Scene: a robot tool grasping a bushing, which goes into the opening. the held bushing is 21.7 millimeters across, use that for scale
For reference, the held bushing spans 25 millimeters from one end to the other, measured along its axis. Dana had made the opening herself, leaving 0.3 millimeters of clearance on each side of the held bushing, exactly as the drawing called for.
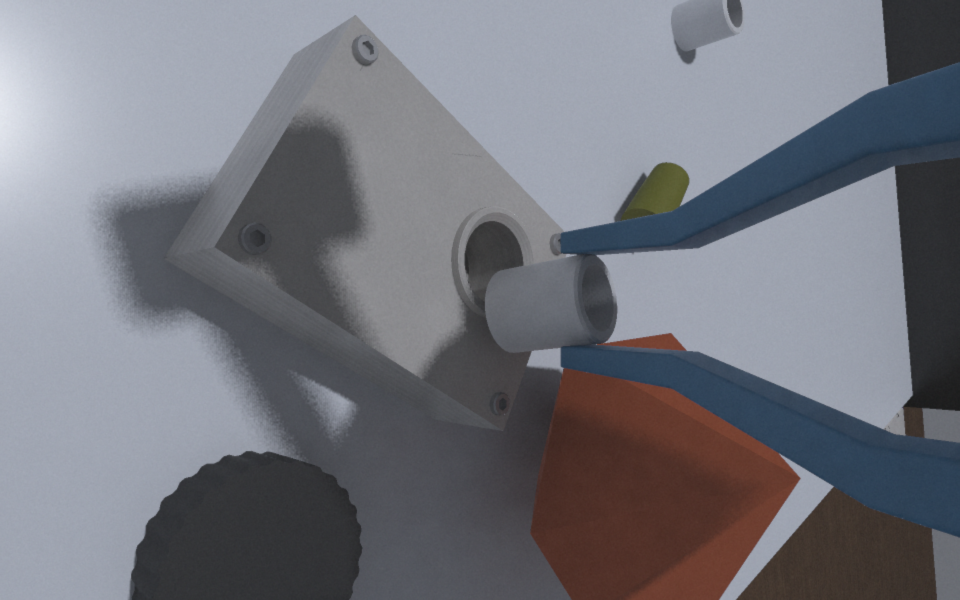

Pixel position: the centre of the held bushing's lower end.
(509, 311)
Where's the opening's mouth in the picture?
(500, 262)
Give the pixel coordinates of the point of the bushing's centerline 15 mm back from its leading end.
(559, 303)
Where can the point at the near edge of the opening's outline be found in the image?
(469, 263)
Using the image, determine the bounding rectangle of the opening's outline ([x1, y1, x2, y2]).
[470, 220, 528, 304]
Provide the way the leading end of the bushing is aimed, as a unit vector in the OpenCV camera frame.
[-0.80, 0.14, 0.59]
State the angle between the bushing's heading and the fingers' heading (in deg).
14
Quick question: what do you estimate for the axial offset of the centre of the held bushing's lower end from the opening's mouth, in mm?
2.3
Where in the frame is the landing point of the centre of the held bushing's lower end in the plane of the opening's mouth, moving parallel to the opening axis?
(503, 311)
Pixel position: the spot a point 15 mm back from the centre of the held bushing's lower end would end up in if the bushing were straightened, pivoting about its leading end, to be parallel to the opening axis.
(554, 310)
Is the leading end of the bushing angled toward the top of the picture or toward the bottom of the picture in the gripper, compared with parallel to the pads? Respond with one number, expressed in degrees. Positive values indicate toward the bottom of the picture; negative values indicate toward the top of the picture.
8
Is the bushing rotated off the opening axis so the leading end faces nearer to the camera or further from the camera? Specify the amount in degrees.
10 degrees nearer
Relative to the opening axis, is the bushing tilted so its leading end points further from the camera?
no
